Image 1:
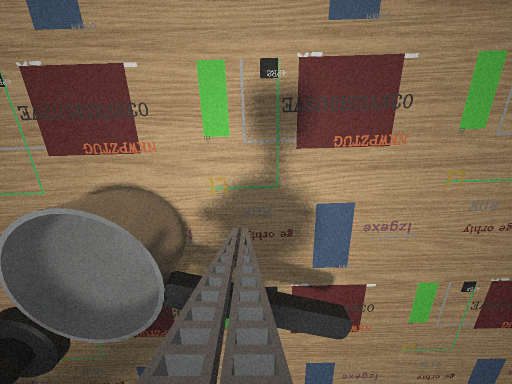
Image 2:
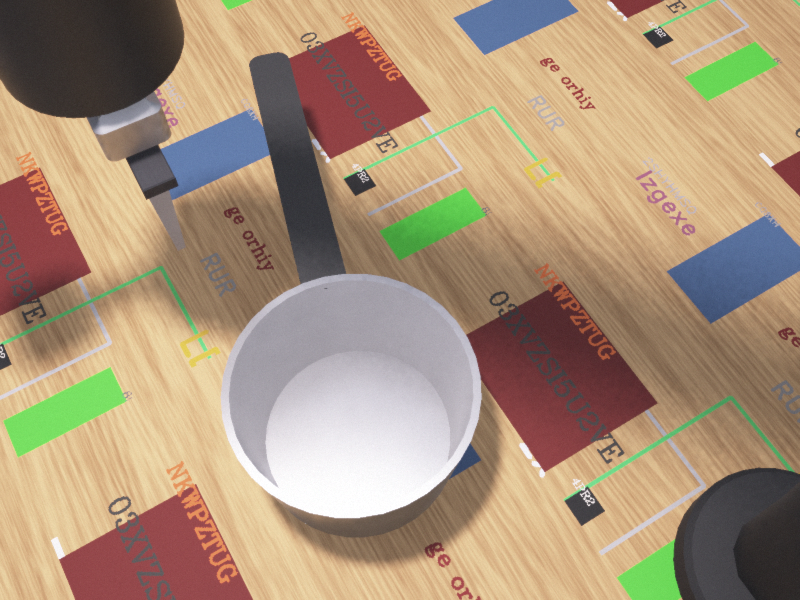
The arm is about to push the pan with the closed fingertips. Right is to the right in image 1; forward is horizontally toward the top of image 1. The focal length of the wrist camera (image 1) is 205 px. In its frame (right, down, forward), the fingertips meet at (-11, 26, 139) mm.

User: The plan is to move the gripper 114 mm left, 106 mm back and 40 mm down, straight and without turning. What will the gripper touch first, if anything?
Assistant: The pan

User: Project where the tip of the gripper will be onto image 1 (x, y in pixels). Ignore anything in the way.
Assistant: (132, 305)

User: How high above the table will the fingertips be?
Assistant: 23 mm
